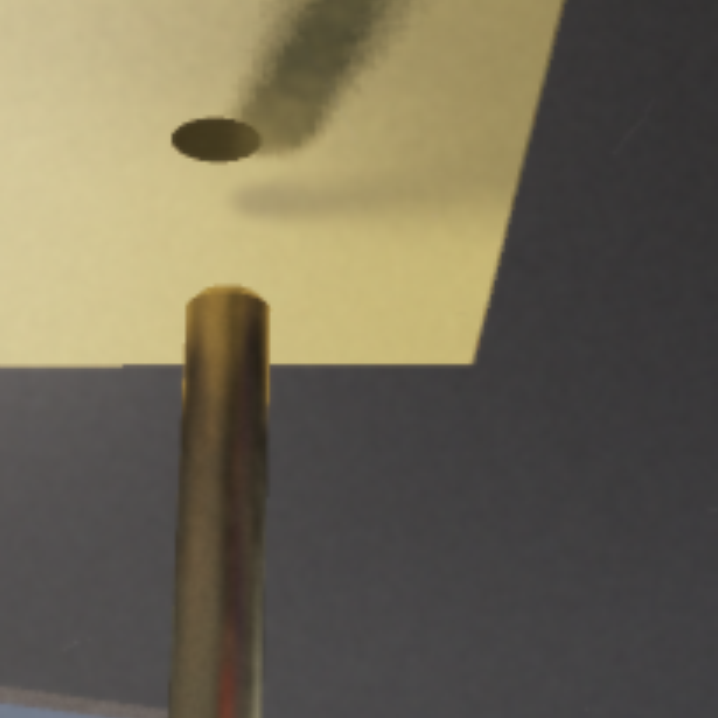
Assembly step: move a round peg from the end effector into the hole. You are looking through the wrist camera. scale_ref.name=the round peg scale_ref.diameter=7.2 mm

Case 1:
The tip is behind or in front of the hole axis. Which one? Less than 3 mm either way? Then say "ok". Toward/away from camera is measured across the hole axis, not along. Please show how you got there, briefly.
Tip at [228, 296], hole at [216, 140]
Gap along the axis ≈ 8.9 mm
Pushed straight in, it lands at [230, 203]
Its miss has a component of 62.5 px away from the viewer
Scale that way ≈ 5.54 px/mm
Offset = 62.5 / 5.54 = 11.3 mm
=> behind
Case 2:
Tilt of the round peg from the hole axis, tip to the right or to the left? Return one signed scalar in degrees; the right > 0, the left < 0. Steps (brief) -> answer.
Tip at [228, 296]
30 mm back along its center line: [216, 659]
If it were straight, that would be at [221, 657]
The difference has a component of 4.4 px to the left
At about 13.05 px/mm, that's 4.4 / 13.05 = 0.3 mm
Its back end leans asin(0.3 / 30) = 1° that way, so its tip points to the right
=> 1
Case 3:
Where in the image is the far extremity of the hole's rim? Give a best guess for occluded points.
[216, 162]
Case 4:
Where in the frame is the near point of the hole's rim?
[216, 117]
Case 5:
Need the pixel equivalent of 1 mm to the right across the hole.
12.2
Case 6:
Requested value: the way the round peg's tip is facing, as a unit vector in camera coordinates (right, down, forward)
[0.02, -0.90, 0.44]
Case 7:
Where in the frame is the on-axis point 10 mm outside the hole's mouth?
[213, 250]
